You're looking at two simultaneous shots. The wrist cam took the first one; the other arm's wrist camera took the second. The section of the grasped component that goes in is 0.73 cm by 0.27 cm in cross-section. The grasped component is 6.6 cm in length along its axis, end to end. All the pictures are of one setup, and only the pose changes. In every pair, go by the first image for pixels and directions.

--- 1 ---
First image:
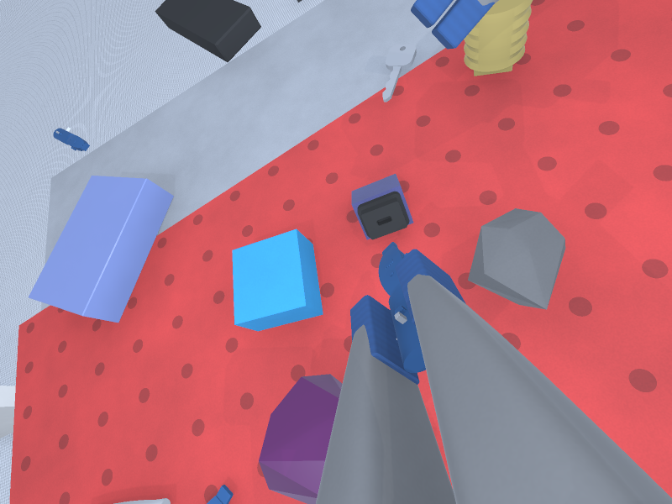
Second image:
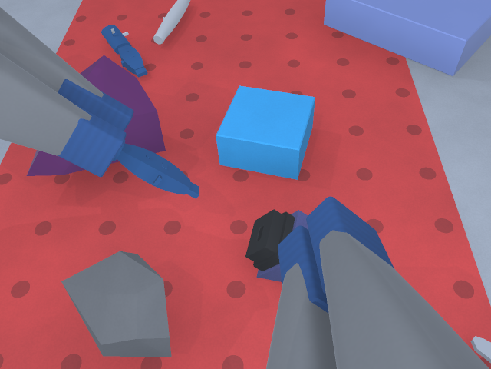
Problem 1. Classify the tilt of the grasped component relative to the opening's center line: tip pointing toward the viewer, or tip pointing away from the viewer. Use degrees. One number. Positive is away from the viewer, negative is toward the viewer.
1
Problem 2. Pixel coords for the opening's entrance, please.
(384, 221)
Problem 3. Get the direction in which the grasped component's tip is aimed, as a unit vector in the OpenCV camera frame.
[0.00, -0.45, 0.89]

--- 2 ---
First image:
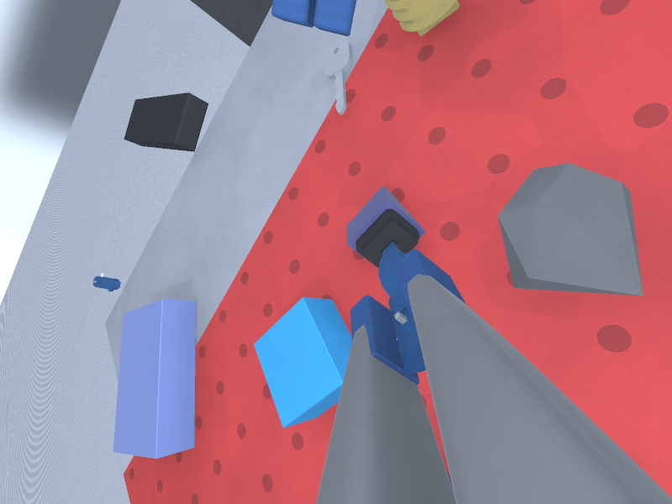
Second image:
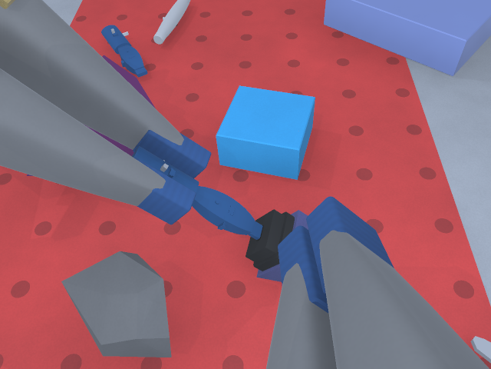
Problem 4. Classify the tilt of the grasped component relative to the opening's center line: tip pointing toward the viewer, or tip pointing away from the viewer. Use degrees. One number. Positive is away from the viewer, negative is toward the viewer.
0
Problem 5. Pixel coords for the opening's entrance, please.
(389, 248)
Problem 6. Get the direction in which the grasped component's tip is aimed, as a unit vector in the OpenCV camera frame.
[0.00, -0.45, 0.89]

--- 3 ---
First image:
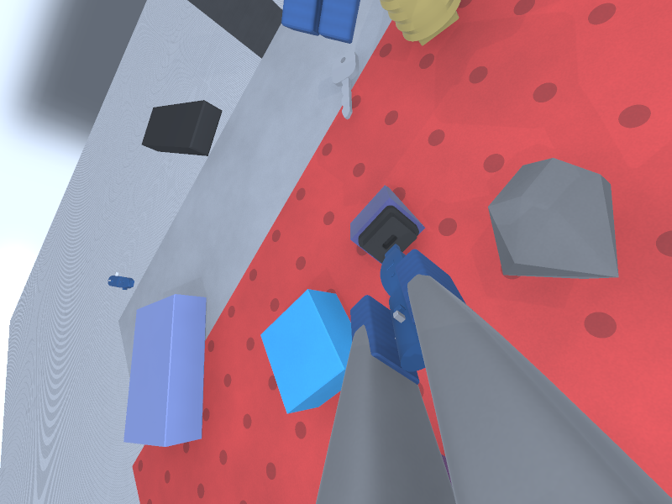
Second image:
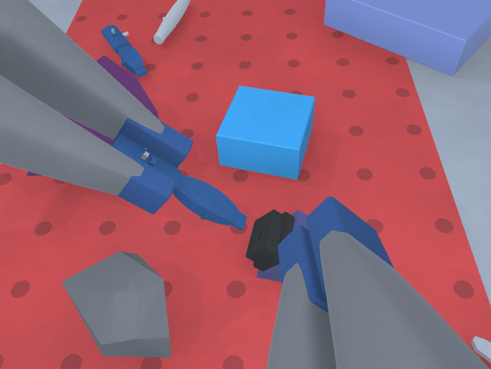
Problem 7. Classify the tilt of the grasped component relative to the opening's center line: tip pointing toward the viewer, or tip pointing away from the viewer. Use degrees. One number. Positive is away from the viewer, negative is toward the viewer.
0
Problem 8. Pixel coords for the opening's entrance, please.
(389, 242)
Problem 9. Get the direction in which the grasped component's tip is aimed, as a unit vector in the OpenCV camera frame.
[0.03, -0.43, 0.90]
